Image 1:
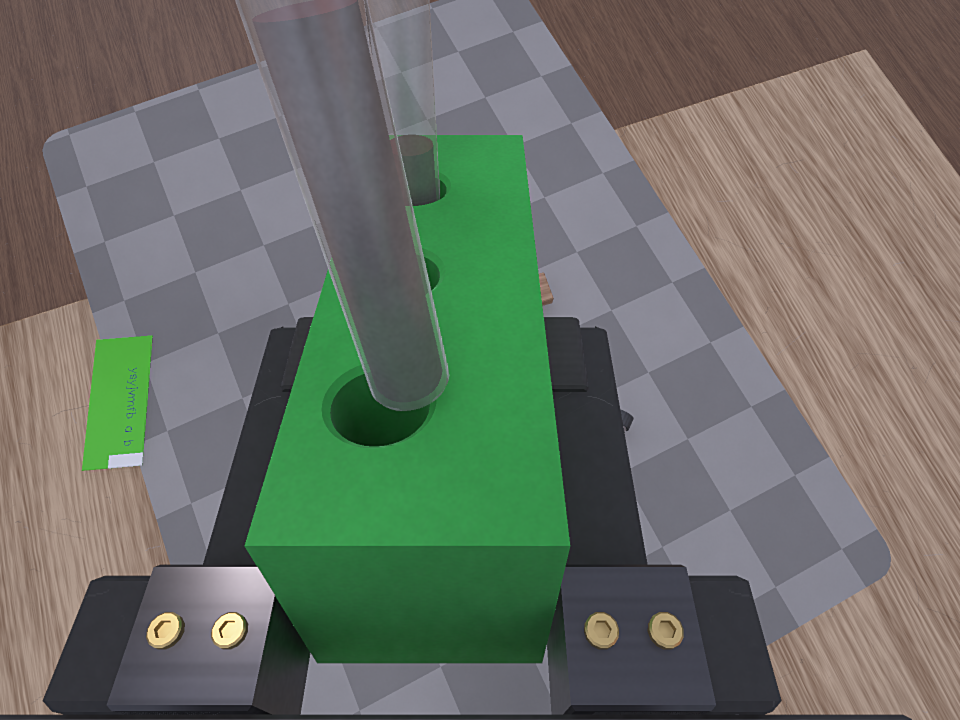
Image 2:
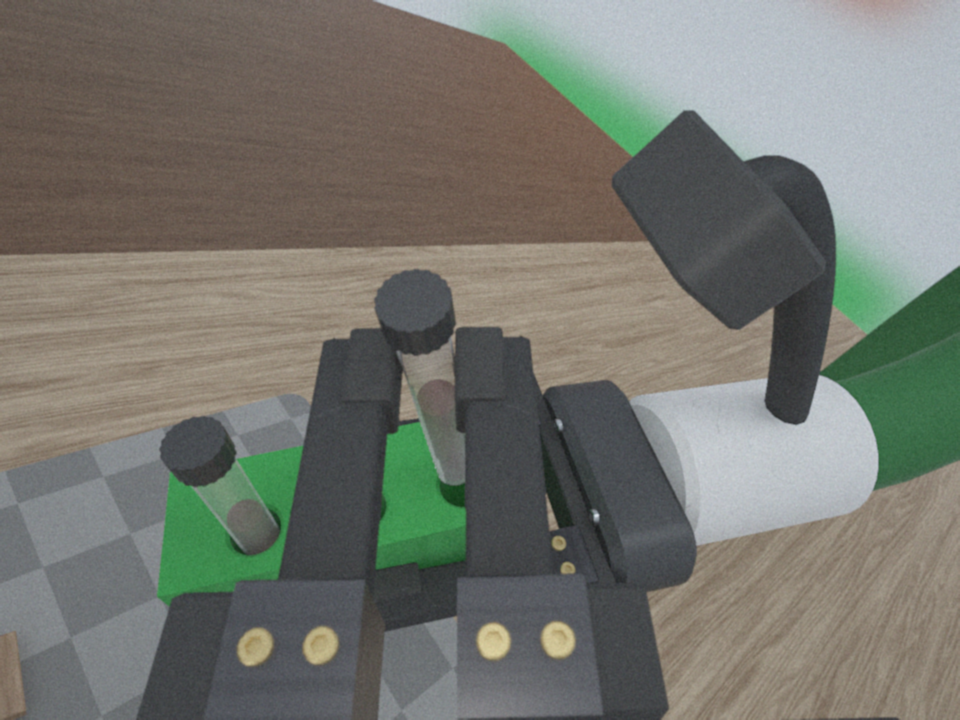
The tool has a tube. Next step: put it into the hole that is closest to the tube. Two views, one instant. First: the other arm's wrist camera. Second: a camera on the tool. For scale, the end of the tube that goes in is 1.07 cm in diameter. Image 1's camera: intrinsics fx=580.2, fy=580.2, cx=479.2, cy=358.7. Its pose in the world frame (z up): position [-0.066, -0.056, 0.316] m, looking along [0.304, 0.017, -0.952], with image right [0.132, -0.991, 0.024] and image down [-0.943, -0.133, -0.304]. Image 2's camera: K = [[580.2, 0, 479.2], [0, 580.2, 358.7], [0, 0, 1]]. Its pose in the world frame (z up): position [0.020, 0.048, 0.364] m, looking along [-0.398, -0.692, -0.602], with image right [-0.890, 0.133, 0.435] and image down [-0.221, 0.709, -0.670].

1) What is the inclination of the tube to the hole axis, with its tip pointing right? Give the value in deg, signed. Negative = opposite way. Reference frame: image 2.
+4
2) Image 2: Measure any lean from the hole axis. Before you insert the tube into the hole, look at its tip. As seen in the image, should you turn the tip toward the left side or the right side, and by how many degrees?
The left side, 4 degrees
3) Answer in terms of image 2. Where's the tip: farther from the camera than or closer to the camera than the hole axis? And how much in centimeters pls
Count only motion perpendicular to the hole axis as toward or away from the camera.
0.41 cm farther
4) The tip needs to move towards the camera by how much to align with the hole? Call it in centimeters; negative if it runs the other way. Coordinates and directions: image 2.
+0.41
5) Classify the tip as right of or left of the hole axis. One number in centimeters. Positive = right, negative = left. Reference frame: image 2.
-0.20
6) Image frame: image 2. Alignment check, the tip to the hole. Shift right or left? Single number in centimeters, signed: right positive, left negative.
+0.20
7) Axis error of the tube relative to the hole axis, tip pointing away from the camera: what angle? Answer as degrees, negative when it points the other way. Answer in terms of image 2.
+8
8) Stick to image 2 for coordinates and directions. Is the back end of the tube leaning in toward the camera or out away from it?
toward
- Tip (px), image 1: [411, 385]
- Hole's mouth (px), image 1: [379, 401]
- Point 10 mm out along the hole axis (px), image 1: [369, 348]
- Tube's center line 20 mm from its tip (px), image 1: [374, 256]
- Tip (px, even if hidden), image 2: [455, 468]
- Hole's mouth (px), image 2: [463, 483]
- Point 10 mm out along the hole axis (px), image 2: [462, 466]
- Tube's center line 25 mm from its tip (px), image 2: [446, 432]
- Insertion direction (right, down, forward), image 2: [-0.01, 0.64, 0.77]
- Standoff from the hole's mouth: 0.19 cm
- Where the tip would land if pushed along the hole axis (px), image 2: [455, 471]
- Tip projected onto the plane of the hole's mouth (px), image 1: [412, 394]
